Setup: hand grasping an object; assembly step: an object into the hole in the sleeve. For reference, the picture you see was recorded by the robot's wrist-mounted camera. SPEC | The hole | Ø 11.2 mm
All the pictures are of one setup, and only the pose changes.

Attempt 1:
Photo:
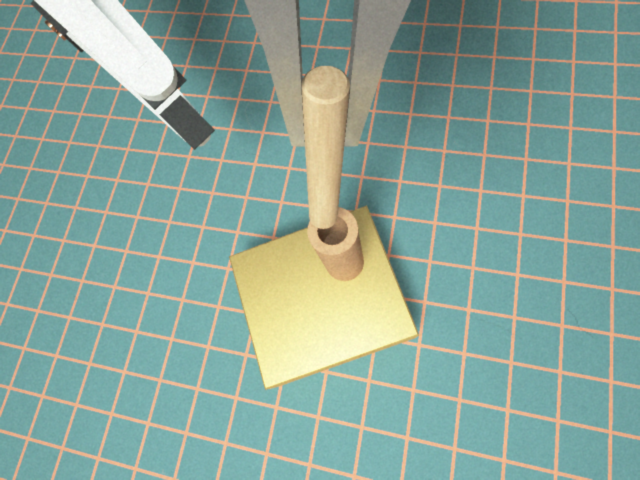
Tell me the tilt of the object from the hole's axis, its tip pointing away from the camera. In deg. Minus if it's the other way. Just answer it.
-2
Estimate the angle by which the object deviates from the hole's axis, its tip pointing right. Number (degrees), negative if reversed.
-9
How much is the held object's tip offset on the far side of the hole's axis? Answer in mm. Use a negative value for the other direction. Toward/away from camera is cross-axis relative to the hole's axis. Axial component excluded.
3.7
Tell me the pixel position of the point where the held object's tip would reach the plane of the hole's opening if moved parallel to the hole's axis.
(325, 222)
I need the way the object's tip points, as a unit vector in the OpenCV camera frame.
[0.00, 0.36, 0.93]

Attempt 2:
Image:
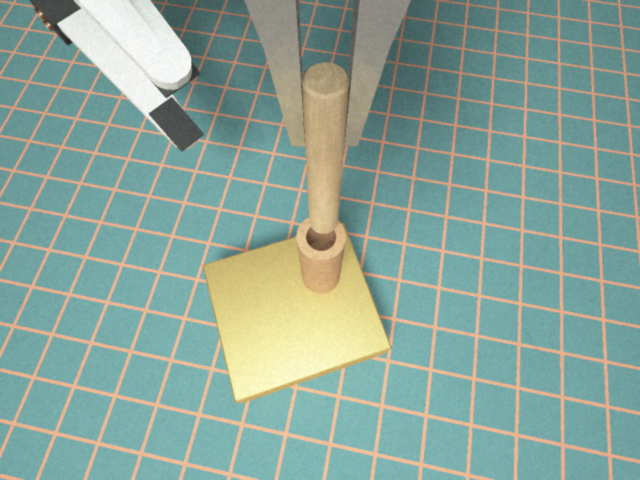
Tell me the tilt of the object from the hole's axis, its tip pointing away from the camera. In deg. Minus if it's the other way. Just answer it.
-3
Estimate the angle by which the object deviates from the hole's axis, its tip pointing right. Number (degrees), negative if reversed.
0
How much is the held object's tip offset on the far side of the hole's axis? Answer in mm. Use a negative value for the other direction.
1.3
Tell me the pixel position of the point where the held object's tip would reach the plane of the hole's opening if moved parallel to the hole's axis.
(323, 233)
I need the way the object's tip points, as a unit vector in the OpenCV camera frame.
[0.00, 0.41, 0.91]

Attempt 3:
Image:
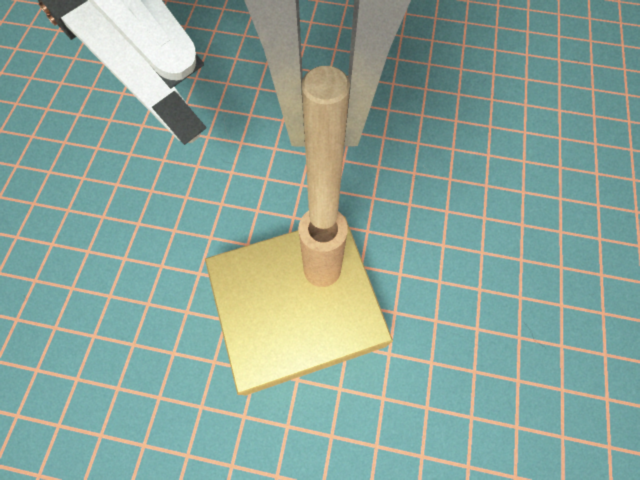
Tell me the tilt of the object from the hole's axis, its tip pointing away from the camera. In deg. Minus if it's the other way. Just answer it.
0
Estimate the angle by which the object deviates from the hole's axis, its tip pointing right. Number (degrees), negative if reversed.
0
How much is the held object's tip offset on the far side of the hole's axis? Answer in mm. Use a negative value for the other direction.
0.0
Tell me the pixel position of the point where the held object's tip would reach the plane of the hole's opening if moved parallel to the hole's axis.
(323, 228)
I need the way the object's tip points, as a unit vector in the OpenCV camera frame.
[0.00, 0.36, 0.93]

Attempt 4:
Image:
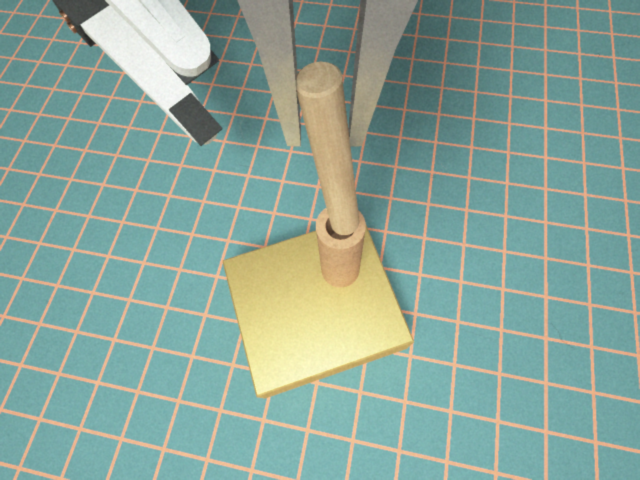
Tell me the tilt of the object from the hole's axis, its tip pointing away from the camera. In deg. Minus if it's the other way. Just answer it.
-2
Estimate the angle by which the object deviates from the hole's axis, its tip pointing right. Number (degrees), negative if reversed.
6
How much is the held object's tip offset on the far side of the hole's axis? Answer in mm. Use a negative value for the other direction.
-3.0
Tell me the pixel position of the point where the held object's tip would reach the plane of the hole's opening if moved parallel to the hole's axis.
(344, 233)
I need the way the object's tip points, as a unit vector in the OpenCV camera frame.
[0.14, 0.42, 0.90]

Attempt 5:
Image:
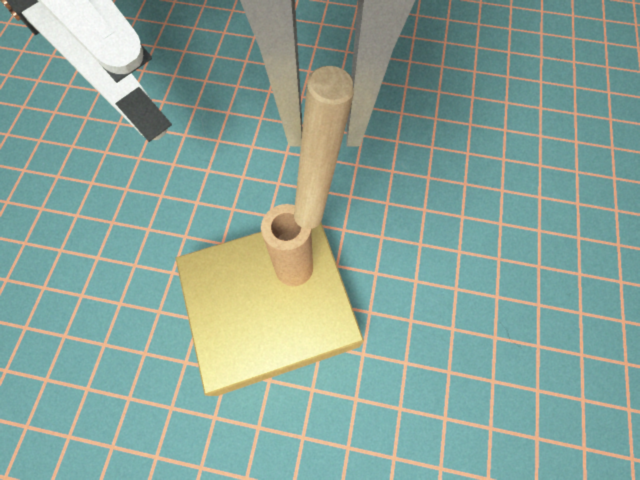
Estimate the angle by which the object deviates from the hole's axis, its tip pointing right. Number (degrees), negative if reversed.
-6
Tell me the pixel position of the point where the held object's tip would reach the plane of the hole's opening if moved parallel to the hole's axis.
(308, 225)
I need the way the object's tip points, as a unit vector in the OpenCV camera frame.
[-0.10, 0.36, 0.93]
